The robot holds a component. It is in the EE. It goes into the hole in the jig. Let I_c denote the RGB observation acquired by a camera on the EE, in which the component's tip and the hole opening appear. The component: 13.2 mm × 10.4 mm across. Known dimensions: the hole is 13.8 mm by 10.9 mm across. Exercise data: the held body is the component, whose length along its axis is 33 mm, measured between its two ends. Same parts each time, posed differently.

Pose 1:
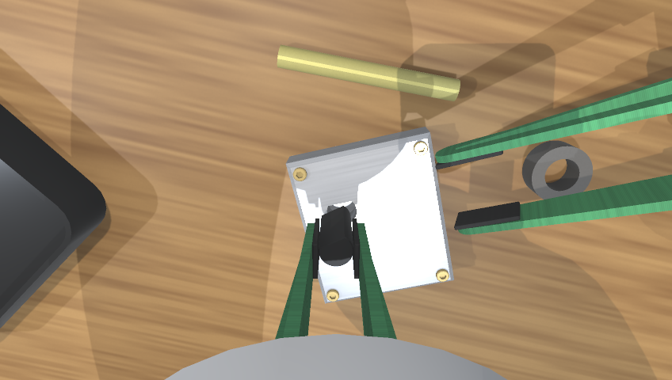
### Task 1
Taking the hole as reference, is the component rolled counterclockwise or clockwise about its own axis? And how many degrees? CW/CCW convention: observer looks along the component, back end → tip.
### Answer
counterclockwise, 13°

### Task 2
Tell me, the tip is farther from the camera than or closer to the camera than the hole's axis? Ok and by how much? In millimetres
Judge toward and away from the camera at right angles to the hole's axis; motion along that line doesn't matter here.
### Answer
0 mm

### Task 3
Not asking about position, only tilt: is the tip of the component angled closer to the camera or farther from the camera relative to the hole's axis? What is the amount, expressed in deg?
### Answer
farther, 1°
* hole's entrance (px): (341, 211)
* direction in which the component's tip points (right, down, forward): [0.00, -0.32, 0.95]
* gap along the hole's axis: 7 mm

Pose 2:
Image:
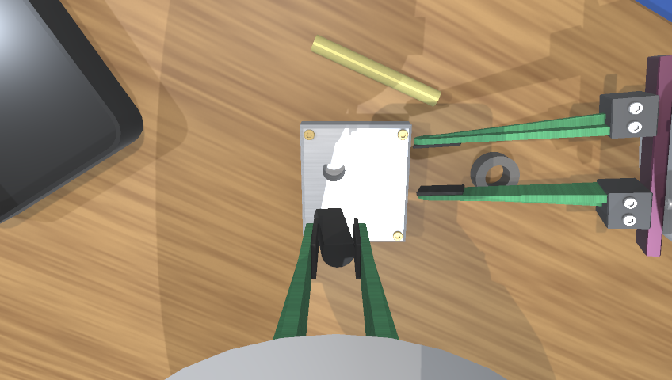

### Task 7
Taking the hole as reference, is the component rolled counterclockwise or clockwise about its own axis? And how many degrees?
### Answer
0°

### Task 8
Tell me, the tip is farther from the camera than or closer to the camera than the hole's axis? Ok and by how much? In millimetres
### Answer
farther, 1 mm

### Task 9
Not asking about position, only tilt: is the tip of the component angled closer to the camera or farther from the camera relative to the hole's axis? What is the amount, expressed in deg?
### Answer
closer, 3°
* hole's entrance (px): (333, 170)
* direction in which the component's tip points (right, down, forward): [-0.13, -0.36, 0.92]
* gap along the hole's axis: 69 mm

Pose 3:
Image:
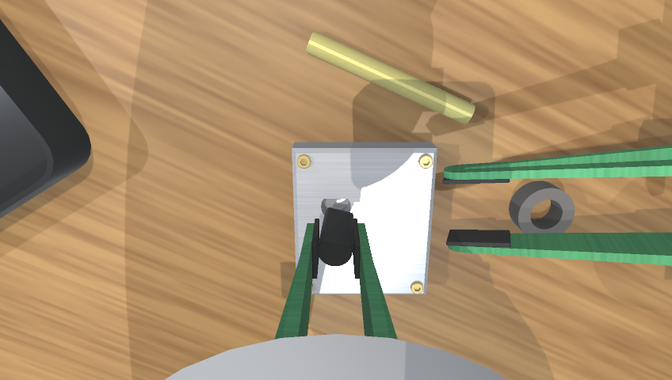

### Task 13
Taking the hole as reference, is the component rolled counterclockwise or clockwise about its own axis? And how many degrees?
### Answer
clockwise, 13°

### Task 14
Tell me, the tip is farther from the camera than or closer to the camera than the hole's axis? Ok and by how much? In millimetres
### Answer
farther, 2 mm

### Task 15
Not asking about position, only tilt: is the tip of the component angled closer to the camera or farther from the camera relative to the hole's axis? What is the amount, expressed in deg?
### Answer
0°
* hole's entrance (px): (335, 206)
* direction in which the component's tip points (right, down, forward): [0.05, -0.32, 0.95]
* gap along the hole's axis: 8 mm

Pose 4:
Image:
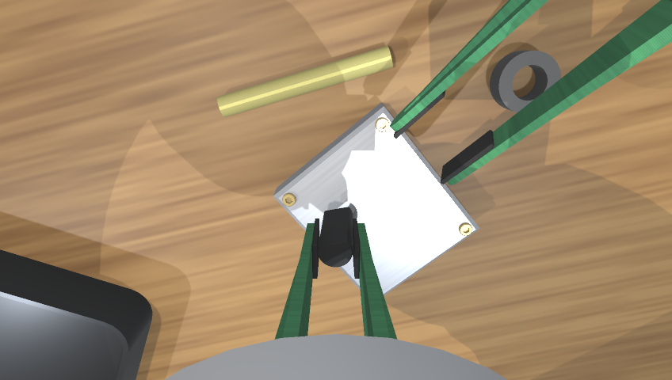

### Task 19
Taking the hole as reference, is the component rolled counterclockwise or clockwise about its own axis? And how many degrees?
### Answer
clockwise, 28°

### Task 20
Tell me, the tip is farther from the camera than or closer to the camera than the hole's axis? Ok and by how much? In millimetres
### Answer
closer, 3 mm

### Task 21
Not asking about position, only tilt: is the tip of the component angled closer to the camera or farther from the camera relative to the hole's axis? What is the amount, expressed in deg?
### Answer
closer, 2°
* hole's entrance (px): (342, 214)
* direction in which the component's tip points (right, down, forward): [0.04, -0.35, 0.94]
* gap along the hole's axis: 9 mm

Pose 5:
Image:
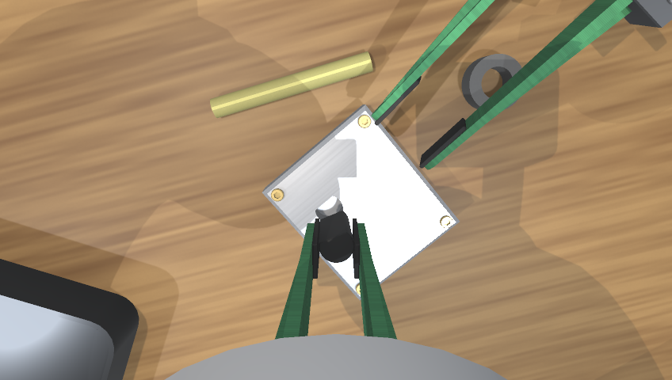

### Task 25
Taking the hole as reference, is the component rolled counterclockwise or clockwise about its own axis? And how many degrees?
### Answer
clockwise, 18°

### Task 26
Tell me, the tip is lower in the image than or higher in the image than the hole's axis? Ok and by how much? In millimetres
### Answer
lower, 1 mm

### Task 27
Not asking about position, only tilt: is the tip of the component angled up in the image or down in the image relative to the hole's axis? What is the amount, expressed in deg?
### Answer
0°
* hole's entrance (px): (329, 209)
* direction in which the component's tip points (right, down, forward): [-0.03, -0.19, 0.98]

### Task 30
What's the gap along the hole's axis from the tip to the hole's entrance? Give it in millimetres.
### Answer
Unclear from nearly end-on: roughly 12 to 34 mm. A side view would settle it.

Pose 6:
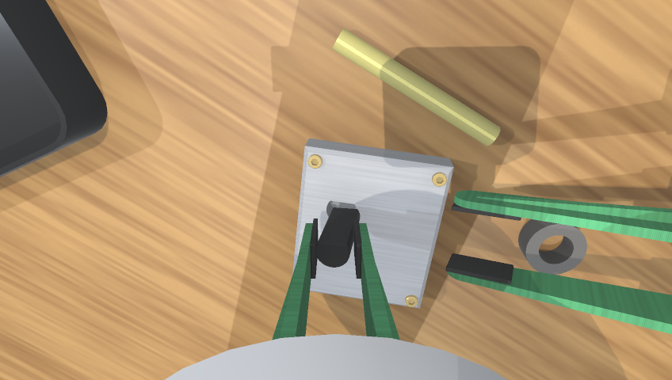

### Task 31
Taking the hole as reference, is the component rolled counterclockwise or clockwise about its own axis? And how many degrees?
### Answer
counterclockwise, 7°

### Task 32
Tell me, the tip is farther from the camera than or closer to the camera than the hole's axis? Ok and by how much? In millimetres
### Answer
0 mm
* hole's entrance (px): (341, 210)
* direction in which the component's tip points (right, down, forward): [0.17, -0.36, 0.92]
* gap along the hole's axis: 5 mm

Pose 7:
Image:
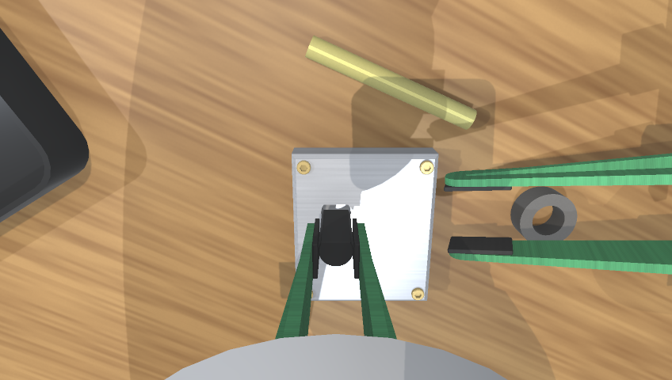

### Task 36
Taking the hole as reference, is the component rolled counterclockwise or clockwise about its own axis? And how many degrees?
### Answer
0°

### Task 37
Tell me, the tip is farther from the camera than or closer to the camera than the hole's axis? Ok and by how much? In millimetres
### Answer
0 mm

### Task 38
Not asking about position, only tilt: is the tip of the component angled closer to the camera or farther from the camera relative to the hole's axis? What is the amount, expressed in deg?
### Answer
0°
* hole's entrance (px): (336, 212)
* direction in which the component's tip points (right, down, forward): [0.00, -0.32, 0.95]
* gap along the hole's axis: 5 mm

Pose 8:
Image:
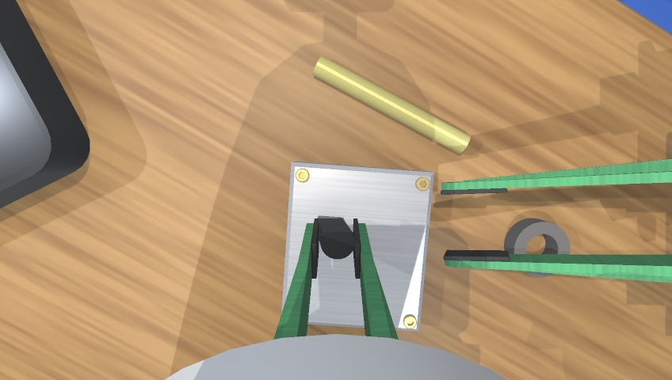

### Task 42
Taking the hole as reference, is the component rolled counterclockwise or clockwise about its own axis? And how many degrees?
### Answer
counterclockwise, 4°

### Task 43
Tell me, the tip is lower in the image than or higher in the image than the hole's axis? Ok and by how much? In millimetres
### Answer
0 mm

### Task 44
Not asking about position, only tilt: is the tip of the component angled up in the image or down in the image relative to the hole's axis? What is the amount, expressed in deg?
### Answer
0°
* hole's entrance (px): (330, 225)
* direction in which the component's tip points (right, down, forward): [-0.10, -0.09, 0.99]

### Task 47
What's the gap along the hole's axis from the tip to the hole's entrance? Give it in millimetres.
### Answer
Unclear from nearly end-on: roughly 0 to 17 mm. A side view would settle it.
